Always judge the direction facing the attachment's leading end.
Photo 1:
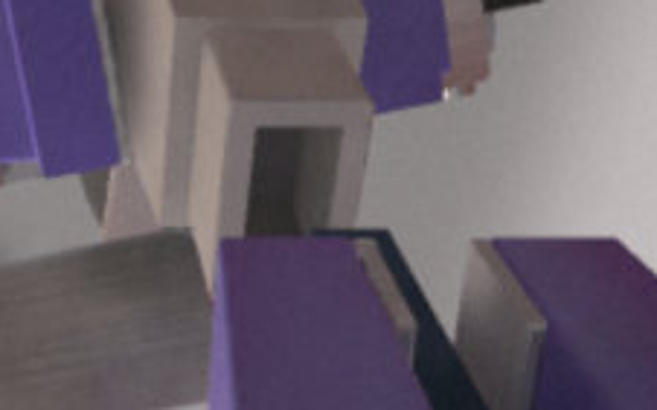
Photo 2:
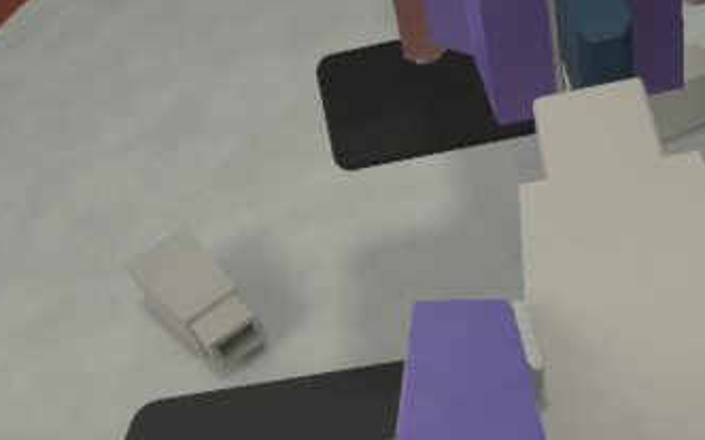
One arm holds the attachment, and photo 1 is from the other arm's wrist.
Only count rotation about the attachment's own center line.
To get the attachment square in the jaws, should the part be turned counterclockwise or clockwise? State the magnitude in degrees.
counterclockwise, 13°
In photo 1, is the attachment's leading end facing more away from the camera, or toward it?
toward
